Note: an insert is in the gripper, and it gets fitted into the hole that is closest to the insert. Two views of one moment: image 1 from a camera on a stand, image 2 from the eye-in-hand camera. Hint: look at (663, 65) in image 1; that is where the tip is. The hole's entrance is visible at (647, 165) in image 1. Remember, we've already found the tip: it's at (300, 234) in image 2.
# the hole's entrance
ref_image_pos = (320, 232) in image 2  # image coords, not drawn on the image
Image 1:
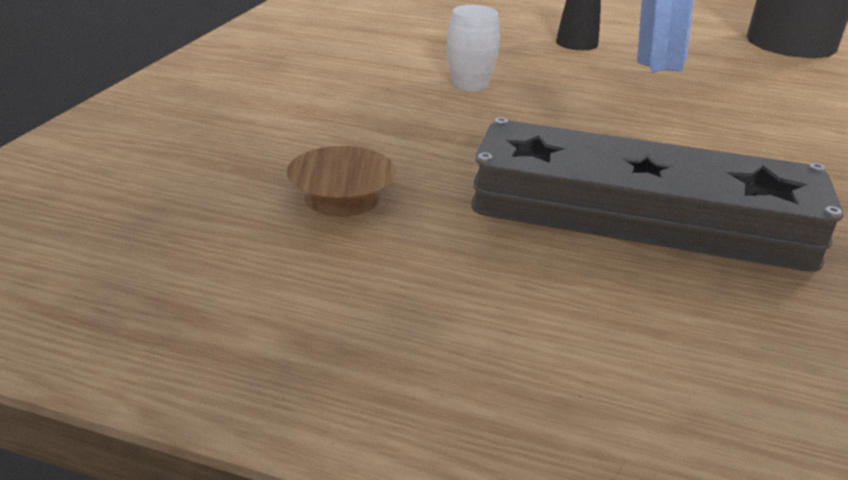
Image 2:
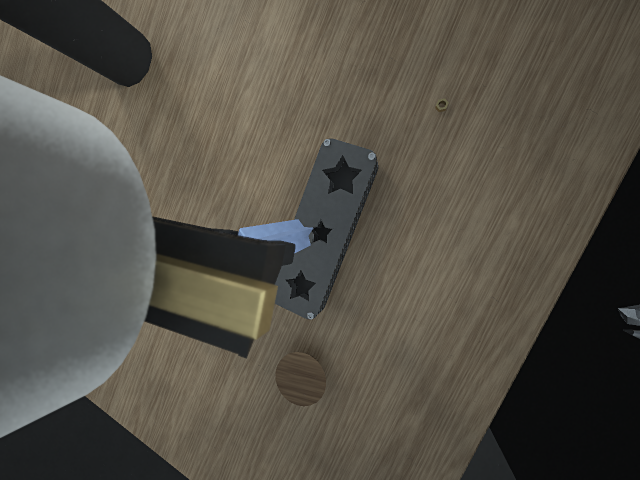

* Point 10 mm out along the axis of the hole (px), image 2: (317, 232)
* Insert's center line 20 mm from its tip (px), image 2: (291, 237)

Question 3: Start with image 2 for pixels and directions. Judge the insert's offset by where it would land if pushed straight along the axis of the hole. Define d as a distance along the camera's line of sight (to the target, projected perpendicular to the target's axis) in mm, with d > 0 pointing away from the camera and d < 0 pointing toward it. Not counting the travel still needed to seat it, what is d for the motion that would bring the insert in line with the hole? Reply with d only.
-2

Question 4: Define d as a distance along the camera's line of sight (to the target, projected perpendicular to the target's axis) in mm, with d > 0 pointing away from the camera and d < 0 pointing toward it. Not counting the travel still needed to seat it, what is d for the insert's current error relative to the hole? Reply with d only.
2
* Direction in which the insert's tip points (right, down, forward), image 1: [0.09, 0.83, 0.56]
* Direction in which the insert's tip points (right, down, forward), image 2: [0.26, -0.13, 0.96]
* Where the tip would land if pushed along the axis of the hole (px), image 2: (318, 235)
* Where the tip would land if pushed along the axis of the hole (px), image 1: (641, 163)
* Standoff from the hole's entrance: 50 mm
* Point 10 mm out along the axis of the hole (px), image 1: (651, 147)
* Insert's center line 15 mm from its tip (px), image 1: (666, 32)

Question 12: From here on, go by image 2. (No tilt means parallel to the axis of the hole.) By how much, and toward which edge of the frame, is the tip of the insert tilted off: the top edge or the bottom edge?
7° toward the top edge

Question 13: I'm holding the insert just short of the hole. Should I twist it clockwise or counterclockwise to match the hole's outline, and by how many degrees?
Clockwise, 10 degrees.

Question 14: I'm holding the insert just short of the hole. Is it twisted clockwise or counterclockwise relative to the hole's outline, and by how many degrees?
Counterclockwise, 10 degrees.
